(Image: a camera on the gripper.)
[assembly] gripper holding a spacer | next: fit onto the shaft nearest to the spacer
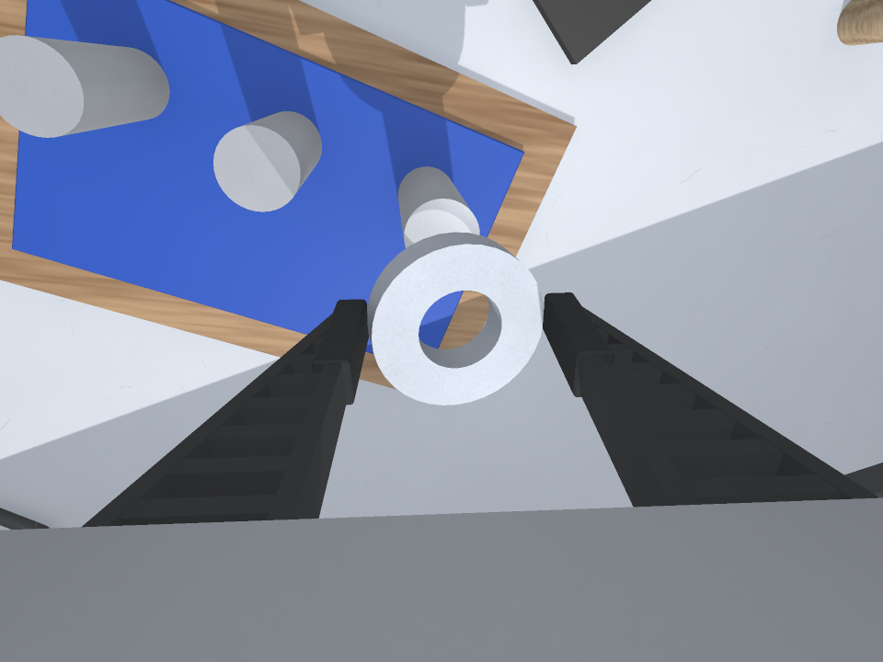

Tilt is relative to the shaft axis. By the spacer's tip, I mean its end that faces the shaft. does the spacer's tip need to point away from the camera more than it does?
yes

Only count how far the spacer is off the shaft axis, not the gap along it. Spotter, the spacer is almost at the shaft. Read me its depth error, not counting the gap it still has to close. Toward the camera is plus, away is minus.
-17.1 mm

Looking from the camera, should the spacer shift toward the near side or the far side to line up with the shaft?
Near side

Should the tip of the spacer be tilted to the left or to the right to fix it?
The tip should be tilted to the right.

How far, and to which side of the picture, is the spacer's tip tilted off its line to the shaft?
8° to the left

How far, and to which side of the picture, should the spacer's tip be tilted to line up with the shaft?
8° to the right
